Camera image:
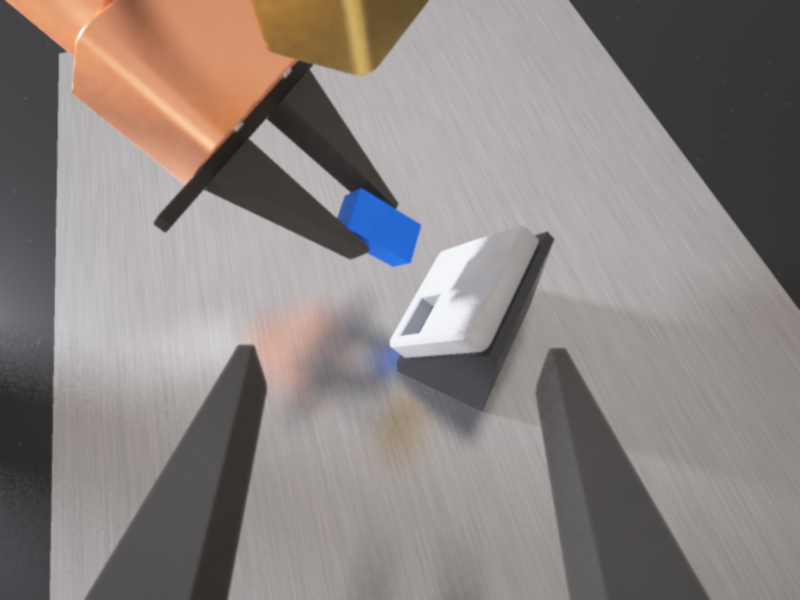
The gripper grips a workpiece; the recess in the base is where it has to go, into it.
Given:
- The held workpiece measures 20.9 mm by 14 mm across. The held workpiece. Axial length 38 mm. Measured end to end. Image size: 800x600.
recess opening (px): [420, 313]
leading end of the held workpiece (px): [408, 246]
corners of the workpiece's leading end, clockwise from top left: [405, 231], [421, 227], [411, 262], [395, 266]
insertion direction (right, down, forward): [0.71, 0.61, 0.35]
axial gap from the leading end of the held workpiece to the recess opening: 31.6 mm

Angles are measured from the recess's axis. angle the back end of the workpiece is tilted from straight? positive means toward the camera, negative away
+12°

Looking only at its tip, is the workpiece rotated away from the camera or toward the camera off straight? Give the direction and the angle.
Away from the camera, 12°

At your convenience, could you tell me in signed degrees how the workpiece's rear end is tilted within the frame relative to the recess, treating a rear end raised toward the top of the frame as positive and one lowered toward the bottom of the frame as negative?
-11°

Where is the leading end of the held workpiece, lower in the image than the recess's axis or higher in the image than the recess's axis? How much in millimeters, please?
21.7 mm higher

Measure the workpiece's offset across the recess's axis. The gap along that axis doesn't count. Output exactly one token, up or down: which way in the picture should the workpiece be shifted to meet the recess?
down

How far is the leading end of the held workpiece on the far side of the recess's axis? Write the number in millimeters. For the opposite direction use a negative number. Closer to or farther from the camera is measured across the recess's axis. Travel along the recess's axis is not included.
-7.0
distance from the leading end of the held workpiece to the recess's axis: 22.8 mm
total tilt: 16°
